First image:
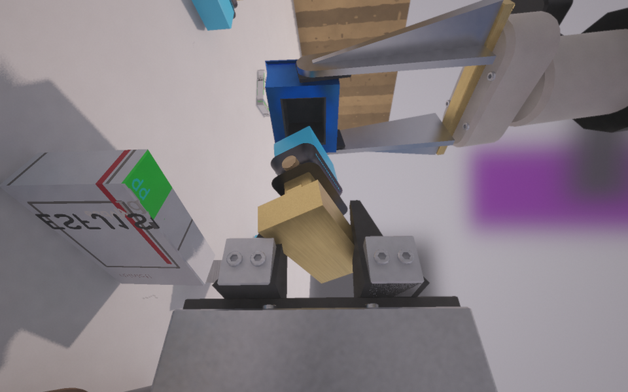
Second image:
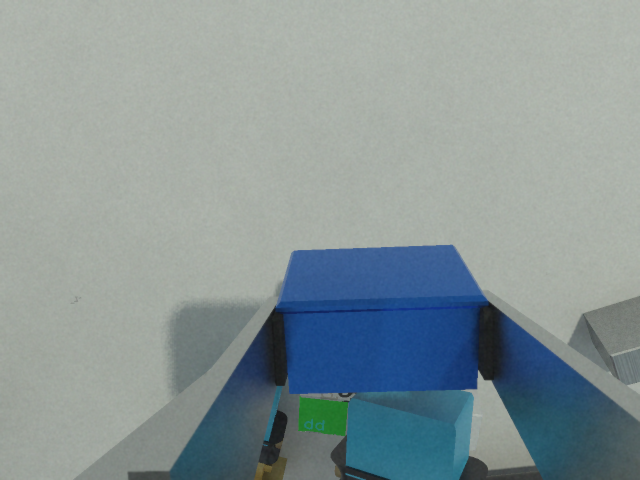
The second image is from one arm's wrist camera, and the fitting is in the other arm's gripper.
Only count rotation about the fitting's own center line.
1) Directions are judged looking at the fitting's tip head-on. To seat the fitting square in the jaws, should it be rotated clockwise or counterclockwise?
Counterclockwise
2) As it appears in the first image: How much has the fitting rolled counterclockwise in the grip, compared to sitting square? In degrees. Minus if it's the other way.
25.0
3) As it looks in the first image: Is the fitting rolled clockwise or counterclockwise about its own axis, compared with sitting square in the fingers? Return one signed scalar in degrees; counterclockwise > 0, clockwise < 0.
25.0
